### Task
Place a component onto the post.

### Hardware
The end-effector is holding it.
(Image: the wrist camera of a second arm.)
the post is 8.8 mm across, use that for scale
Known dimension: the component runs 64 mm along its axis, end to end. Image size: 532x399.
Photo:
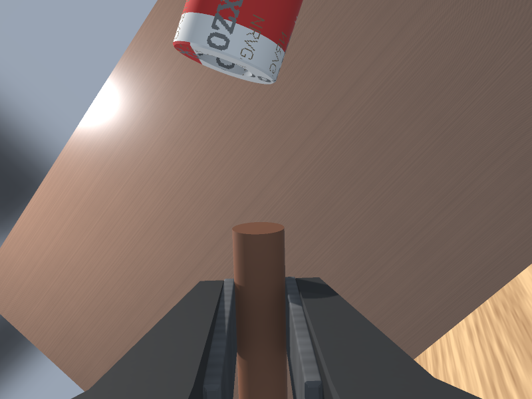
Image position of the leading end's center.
[224, 65]
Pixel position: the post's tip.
[258, 227]
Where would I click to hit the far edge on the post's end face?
[257, 222]
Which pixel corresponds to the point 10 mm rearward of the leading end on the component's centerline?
[244, 4]
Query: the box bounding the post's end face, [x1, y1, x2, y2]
[232, 222, 284, 234]
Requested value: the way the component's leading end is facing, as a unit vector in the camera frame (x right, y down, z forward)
[-0.32, 0.94, 0.07]
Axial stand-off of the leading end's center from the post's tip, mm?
26.7 mm
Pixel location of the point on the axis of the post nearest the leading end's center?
[253, 63]
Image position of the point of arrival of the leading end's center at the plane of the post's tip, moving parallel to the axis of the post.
[230, 226]
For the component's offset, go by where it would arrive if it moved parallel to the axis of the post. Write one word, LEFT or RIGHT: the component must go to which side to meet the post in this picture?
RIGHT
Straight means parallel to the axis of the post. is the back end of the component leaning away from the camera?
yes
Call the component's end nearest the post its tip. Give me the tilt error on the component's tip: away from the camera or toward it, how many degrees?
Toward the camera, 5°
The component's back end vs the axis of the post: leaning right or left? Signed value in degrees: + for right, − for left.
+20
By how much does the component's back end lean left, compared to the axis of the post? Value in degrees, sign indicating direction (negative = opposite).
-20
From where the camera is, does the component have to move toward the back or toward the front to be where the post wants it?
front
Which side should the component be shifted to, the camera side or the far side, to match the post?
The camera side, 1.8 mm.
